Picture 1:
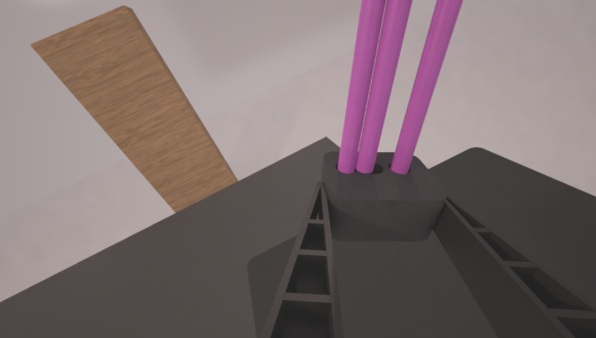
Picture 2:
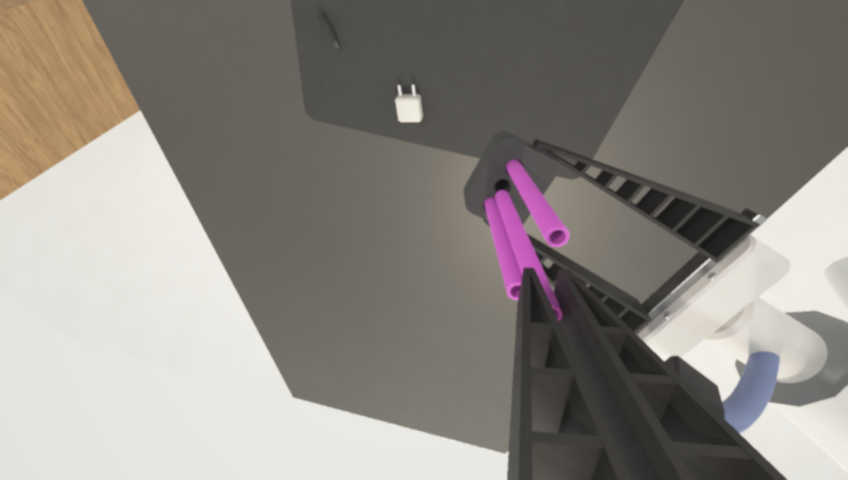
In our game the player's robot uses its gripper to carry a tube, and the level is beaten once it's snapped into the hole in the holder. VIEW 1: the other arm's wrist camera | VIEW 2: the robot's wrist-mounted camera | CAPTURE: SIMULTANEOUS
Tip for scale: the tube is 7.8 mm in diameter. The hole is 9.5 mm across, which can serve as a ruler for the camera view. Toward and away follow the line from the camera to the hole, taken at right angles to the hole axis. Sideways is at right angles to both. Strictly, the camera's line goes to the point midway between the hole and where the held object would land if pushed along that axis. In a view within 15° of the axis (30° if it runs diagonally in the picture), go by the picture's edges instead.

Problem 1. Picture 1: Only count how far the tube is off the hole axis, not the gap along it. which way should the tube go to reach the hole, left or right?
right
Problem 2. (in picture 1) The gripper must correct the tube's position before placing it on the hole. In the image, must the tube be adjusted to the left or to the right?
To the right
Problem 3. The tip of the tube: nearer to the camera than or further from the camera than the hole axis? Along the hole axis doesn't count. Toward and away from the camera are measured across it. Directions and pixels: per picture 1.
Nearer
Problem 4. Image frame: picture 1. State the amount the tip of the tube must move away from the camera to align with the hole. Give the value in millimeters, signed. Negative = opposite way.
3.9
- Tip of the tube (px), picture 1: (364, 168)
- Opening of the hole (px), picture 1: (373, 167)
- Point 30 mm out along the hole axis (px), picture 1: (387, 104)
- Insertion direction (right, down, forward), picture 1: [-0.03, 0.84, 0.54]
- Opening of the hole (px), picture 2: (502, 187)
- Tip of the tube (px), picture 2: (502, 196)
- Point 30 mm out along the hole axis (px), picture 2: (510, 205)
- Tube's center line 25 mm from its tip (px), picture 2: (508, 212)
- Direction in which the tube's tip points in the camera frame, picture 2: [0.07, -0.44, 0.90]
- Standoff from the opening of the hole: 0.9 mm
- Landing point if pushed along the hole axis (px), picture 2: (501, 196)
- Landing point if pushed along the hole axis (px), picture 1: (363, 170)
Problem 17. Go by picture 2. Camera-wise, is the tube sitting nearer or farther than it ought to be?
farther
